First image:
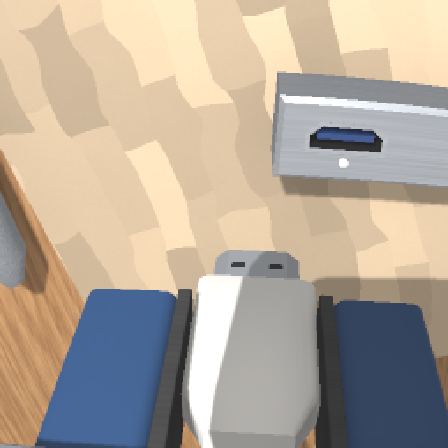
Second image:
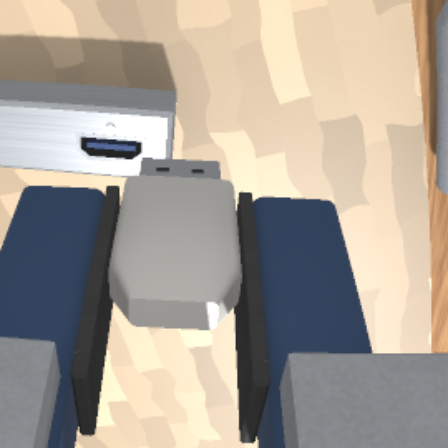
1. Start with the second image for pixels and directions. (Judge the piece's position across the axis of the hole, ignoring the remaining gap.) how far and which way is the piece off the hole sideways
14.7 mm right
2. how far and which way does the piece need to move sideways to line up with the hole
14.7 mm left
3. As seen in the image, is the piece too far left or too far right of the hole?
Too far right
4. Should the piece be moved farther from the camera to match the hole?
Yes
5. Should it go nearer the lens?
No
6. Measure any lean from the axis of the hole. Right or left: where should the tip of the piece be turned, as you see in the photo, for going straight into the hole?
right
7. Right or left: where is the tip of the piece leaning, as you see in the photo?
left
